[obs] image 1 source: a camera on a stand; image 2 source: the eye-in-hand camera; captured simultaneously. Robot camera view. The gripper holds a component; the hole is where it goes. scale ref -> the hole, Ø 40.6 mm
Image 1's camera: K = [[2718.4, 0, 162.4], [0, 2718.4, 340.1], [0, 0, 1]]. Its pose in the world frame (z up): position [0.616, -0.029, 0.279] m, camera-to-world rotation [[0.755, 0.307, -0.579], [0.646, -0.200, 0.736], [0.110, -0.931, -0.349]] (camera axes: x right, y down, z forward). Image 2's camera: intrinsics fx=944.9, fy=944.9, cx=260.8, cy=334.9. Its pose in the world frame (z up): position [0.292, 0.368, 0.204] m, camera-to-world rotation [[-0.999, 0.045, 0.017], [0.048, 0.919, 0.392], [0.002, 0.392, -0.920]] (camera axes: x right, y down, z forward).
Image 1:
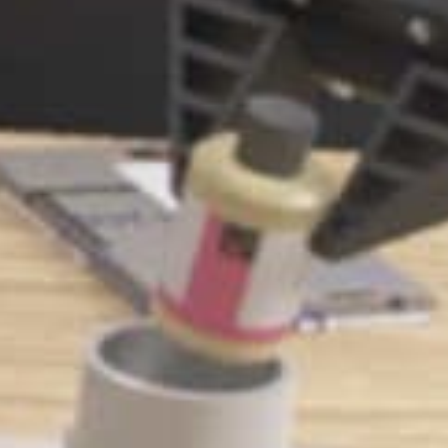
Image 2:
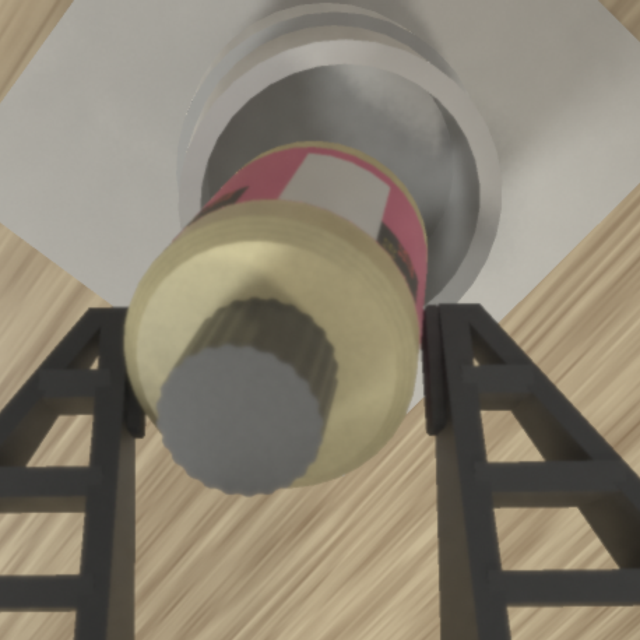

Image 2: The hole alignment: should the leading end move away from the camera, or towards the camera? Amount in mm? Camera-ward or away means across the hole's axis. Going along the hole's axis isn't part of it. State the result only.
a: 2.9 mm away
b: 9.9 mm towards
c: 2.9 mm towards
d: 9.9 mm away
c
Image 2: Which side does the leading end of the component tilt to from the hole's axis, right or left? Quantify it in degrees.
right, 10.5°
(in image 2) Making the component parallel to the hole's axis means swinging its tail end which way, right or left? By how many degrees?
right, 10.5°
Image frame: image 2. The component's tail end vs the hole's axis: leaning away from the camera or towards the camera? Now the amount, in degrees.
towards, 2.9°
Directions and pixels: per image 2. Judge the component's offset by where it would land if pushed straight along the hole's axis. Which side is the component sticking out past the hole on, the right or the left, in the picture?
left
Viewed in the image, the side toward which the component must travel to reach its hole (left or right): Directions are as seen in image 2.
Right
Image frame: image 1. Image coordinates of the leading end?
(217, 331)
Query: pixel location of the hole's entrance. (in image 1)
(190, 358)
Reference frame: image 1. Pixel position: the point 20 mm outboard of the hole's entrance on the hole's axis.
(200, 271)
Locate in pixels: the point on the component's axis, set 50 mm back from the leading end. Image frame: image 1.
(278, 124)
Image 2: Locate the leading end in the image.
(317, 247)
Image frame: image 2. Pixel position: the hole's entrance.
(340, 208)
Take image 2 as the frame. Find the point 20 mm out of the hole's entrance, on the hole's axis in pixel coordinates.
(352, 250)
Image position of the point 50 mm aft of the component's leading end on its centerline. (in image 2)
(244, 408)
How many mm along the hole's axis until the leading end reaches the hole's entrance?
6.6 mm
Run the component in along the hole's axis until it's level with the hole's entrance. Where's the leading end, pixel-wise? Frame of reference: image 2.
(314, 233)
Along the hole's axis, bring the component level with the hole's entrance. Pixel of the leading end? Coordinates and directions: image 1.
(214, 360)
